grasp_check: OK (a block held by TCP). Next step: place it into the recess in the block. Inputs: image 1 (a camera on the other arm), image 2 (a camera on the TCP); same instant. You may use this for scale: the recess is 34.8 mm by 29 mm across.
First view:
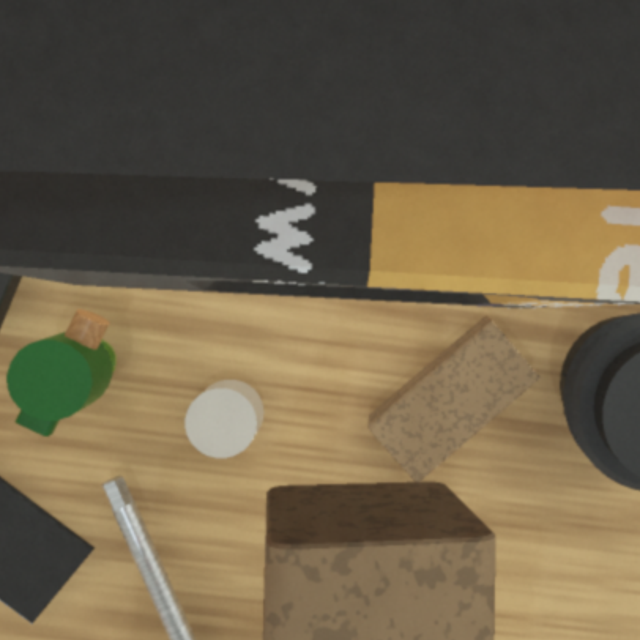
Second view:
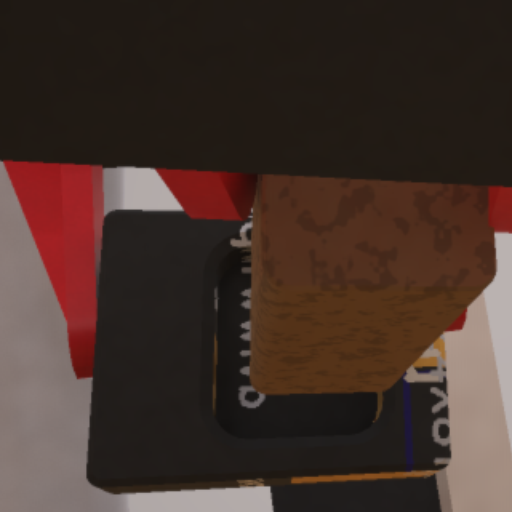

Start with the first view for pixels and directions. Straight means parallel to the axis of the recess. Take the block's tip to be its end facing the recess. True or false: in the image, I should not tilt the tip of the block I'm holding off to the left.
True
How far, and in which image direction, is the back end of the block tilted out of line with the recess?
2° to the right
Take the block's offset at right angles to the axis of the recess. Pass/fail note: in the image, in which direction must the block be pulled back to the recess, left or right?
Left
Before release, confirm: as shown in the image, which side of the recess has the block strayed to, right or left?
Right
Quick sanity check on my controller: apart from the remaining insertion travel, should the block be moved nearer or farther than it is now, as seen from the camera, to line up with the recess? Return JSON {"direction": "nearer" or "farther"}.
{"direction": "nearer"}
